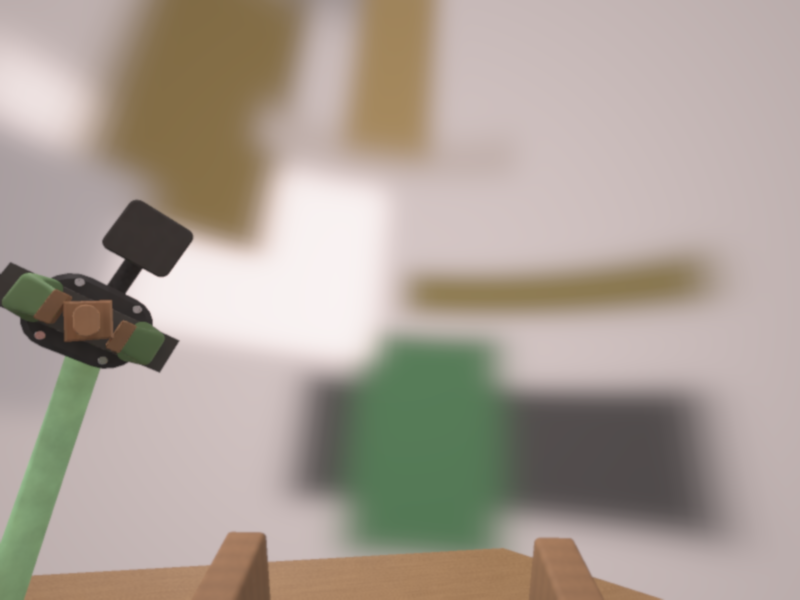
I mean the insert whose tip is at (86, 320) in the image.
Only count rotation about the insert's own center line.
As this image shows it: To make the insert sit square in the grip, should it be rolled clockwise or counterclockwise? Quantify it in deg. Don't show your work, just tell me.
clockwise, 32°
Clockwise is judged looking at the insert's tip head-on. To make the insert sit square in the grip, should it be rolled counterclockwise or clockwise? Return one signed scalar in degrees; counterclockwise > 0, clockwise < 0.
-32
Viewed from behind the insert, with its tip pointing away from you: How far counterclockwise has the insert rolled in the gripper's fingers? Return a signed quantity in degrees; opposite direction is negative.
-32
